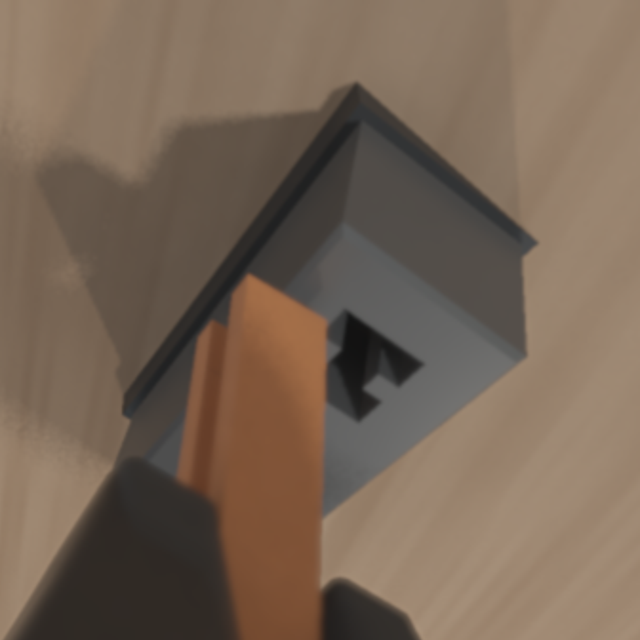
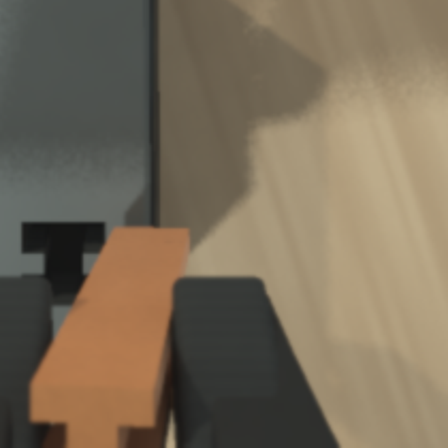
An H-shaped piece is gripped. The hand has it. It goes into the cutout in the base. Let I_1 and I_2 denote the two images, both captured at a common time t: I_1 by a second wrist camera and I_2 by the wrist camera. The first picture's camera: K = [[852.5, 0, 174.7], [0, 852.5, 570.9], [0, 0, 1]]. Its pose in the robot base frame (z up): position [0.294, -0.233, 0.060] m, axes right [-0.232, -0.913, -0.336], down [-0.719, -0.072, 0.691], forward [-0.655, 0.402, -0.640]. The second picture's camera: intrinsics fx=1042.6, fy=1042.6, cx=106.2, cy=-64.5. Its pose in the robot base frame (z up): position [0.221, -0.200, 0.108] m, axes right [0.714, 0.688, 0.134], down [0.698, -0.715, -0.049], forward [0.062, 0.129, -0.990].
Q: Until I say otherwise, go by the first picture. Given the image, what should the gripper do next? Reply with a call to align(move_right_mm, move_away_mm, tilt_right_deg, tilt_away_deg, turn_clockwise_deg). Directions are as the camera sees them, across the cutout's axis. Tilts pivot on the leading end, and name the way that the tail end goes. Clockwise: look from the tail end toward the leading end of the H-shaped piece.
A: align(9.1, 4.3, -6, -3, 0)
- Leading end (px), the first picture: (261, 329)
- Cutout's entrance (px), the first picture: (352, 369)
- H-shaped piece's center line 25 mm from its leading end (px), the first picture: (241, 548)
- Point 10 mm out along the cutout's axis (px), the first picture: (341, 439)
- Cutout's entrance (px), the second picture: (63, 264)
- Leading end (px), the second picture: (152, 265)
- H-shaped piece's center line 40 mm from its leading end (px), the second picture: (105, 409)
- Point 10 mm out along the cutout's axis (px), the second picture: (58, 289)
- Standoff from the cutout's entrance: 2.2 mm
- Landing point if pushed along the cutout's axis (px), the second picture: (151, 260)
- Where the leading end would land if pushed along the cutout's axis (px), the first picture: (264, 314)
